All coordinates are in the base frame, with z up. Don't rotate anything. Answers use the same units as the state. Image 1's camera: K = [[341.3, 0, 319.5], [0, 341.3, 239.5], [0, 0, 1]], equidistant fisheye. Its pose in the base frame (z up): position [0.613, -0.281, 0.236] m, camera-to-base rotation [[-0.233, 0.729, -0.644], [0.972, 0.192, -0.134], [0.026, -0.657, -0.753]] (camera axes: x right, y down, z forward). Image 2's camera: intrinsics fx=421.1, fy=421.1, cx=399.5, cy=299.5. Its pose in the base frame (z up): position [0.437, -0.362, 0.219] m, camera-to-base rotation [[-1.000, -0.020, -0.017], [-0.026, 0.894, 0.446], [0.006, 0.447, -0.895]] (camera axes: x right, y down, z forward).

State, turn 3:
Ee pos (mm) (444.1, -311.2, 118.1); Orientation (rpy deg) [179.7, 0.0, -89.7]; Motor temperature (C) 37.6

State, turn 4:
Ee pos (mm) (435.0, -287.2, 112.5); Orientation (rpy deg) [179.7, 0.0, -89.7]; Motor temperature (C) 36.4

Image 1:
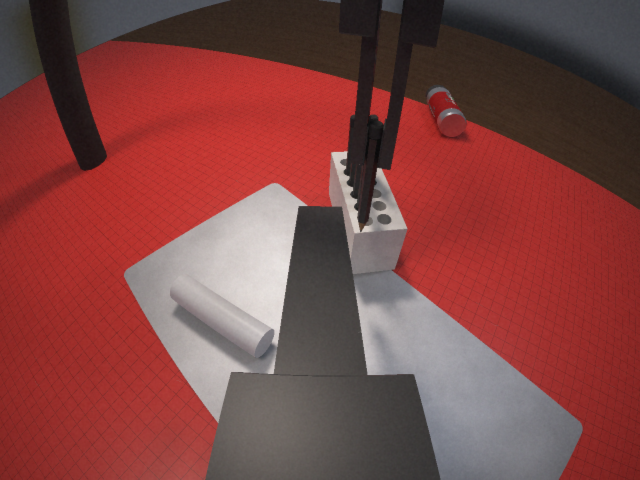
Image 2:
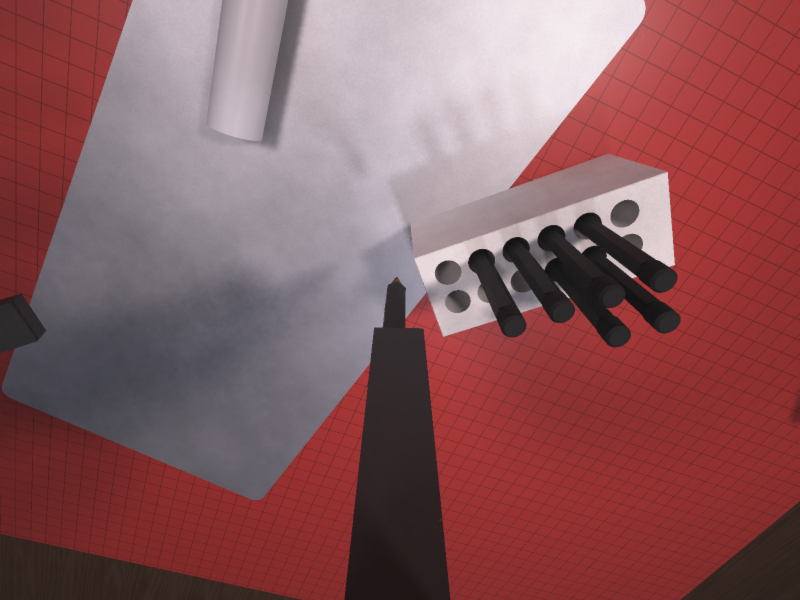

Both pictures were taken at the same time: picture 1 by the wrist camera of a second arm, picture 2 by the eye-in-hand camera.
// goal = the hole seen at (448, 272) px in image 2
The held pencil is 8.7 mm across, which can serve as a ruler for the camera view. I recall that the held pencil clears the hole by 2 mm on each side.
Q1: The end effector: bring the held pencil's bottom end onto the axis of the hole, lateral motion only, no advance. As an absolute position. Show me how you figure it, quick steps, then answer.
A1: Now at (435.0, -287.2, 112.5)
Move by (-24.3, 1.7, 0.0)
x: 435.0 - 24.3 = 410.7
y: -287.2 + 1.7 = -285.5
z: 112.5 + 0.0 = 112.5
So: (410.7, -285.5, 112.5)
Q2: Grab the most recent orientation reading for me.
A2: [179.7, 0.0, -89.7]
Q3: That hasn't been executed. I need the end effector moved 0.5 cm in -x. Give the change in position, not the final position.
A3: (-5.0, 0.0, 0.0)
